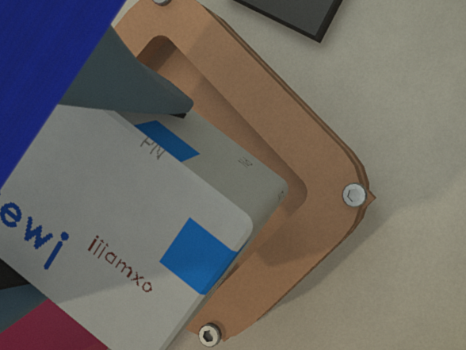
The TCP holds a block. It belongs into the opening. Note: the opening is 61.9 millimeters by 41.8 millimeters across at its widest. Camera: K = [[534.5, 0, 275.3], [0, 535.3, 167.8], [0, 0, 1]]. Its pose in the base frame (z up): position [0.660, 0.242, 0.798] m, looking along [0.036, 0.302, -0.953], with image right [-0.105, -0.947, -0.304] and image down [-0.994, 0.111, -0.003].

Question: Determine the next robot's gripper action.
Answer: Swing the block's rear end 11° toward the top of the picture and 4° further from the camera, pivoting on its leading end. Roll it 7° clockwise, as seen from its rear end. Shift the block 2.4 mm toward the top of the picture and 1.7 mm further from the camera. Then guide it straight in.
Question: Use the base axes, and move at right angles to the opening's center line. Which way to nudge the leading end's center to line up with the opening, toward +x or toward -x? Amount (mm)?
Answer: +x, 2.5 mm
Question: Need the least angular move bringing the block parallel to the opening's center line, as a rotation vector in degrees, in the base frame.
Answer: [-2, 11, 0]
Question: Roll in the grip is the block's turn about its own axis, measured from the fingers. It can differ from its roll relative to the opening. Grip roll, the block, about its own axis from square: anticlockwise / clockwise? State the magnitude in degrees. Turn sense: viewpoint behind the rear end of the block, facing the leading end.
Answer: anticlockwise, 1°
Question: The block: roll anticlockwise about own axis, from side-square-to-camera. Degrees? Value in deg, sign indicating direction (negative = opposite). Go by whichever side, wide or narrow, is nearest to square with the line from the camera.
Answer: 32
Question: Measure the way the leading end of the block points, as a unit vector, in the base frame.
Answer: [0.20, 0.04, -0.98]
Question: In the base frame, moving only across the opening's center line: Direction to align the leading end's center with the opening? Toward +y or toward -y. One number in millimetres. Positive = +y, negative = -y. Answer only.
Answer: 1.4
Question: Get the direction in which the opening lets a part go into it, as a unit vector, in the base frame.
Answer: [0.00, 0.00, -1.00]
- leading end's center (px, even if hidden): (144, 172)
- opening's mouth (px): (181, 163)
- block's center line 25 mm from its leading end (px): (81, 198)
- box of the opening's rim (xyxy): [68, 28, 314, 301]
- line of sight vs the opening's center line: 28°
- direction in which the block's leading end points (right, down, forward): [0.24, -0.19, 0.95]
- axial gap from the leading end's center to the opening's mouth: 21.3 mm
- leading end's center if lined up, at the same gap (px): (138, 162)
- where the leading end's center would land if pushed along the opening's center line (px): (187, 172)
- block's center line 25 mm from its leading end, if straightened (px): (72, 173)
